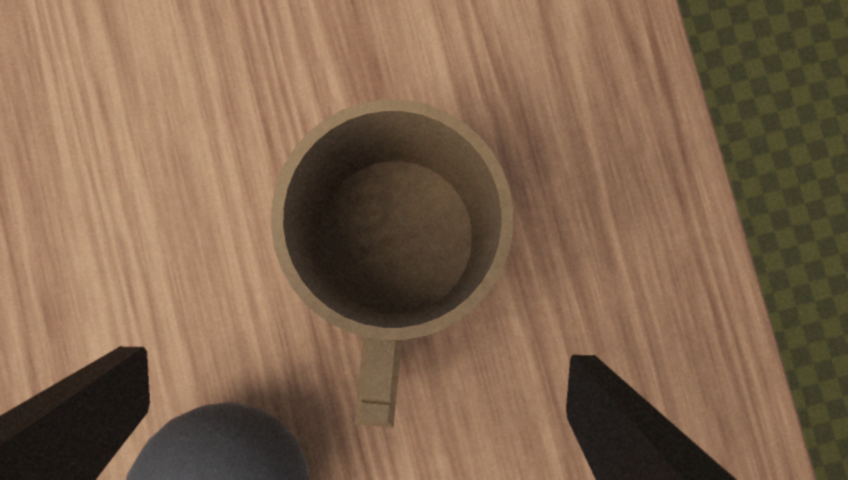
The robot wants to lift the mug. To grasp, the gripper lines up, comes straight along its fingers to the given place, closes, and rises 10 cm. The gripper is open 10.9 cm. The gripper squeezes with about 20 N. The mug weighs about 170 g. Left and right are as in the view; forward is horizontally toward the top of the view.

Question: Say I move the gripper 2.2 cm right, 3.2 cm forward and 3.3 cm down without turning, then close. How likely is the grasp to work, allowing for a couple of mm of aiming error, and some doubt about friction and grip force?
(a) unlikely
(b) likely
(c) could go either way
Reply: b

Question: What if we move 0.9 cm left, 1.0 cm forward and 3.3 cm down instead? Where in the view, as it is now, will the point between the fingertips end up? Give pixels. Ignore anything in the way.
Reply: (339, 330)

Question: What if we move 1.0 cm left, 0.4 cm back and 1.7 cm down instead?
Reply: (328, 386)

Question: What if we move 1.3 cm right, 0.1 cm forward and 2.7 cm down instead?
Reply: (410, 362)

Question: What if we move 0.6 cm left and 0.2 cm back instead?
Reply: (337, 390)

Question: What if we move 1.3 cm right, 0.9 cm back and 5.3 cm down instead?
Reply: (409, 383)

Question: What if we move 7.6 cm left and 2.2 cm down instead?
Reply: (104, 370)

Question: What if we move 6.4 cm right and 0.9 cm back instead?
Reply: (603, 414)

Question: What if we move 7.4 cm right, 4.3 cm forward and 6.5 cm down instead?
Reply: (569, 235)
